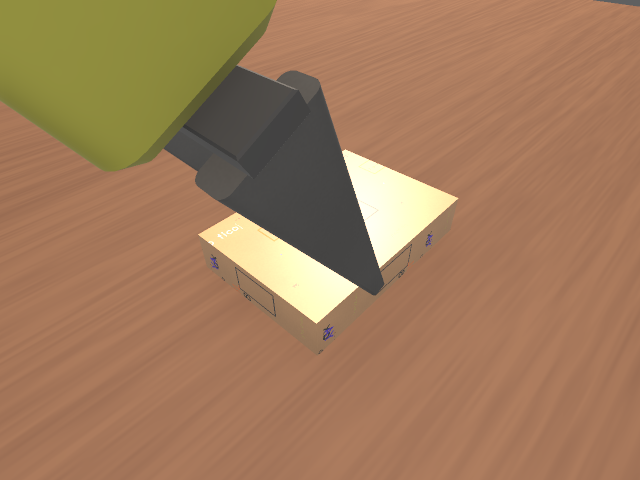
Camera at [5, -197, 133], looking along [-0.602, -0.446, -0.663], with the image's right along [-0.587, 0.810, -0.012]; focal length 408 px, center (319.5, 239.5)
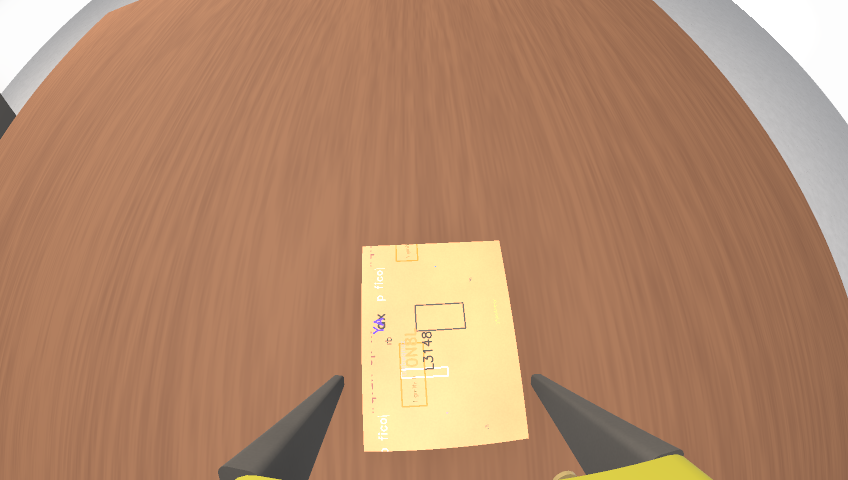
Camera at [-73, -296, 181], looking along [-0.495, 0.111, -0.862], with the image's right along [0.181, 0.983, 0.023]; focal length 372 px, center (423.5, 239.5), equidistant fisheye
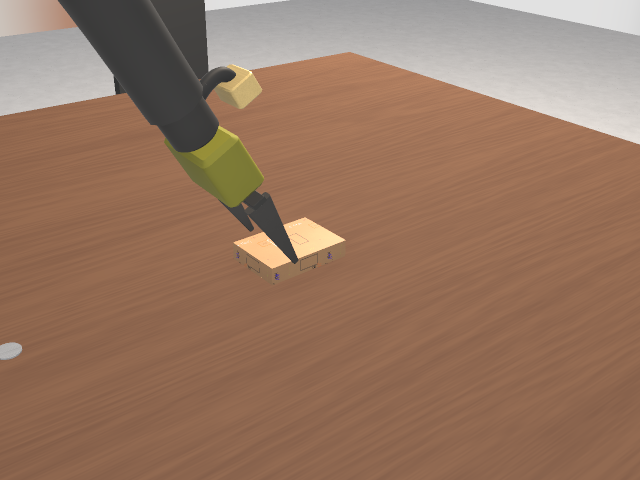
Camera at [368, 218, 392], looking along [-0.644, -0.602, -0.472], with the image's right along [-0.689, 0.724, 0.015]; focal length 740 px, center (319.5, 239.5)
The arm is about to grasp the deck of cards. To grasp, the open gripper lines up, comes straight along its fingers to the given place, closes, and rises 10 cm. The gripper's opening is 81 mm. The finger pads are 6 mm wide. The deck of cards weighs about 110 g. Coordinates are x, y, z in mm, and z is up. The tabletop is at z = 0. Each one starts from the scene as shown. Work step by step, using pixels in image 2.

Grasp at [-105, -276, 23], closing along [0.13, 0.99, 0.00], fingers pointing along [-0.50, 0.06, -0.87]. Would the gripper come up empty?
Open fingertips: [355, 360] and [539, 349]
Their height above the table: 23 mm
Way in: clear.
Between the pads: nothing. They close 2 mm short of it.
Answer: Yes.

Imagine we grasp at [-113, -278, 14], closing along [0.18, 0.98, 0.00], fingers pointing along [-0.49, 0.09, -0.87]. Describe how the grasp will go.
Open fingertips: [351, 345] and [525, 344]
Their height above the table: 14 mm
Way in: clear.
The fingers overlap it by 9 mm from their tips.
Width at the pads: 69 mm
Once gripped, the pads press on it head-on.
Weight: about 110 g
Center of mass: [438, 343]
The pads can hold that.
Answer: It's held firmly, and lifts cleanly.

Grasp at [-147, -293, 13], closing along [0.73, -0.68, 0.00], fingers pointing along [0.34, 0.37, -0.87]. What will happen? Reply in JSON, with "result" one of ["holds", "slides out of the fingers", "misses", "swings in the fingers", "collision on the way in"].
Open fingertips: [345, 351] and [438, 226]
Their height above the table: 13 mm
Way in: clear.
The fingers overlap it by 9 mm from their tips.
They meet a corner or a slope.
That's too steep for friction to hold.
Answer: {"result": "slides out of the fingers"}

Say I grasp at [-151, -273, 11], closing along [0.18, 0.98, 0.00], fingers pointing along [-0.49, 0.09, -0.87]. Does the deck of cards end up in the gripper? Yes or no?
Open fingertips: [353, 271] and [511, 273]
Their height above the table: 11 mm
Way in: clear.
The fingers overlap it by 12 mm from their tips.
Width at the pads: 69 mm
Once gripped, the pads press on it head-on.
Weight: about 110 g
Center of mass: [438, 343]
The pads can hold that.
Answer: Yes
